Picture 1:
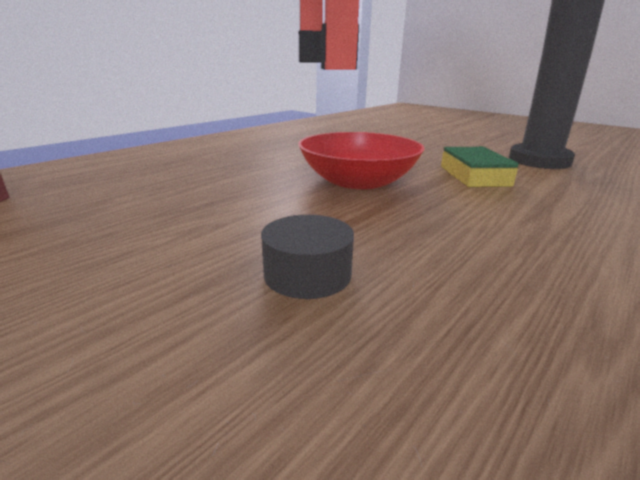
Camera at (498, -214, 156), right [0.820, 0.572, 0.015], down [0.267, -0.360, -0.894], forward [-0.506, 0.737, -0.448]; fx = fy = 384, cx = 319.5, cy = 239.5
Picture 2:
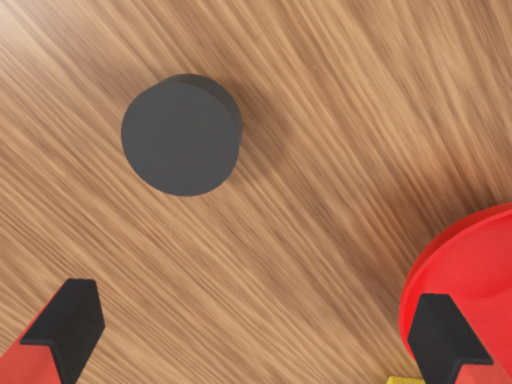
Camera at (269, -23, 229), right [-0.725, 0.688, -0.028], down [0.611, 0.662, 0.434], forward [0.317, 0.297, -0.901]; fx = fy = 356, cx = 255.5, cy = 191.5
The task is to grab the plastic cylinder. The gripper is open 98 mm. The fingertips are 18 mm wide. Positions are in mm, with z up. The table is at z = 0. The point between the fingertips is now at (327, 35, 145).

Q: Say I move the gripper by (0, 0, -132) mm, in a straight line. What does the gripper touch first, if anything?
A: The plastic cylinder

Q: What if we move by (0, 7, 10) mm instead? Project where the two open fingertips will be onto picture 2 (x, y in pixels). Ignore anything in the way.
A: (106, 340) and (437, 355)

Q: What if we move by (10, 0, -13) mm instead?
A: (100, 292) and (373, 303)
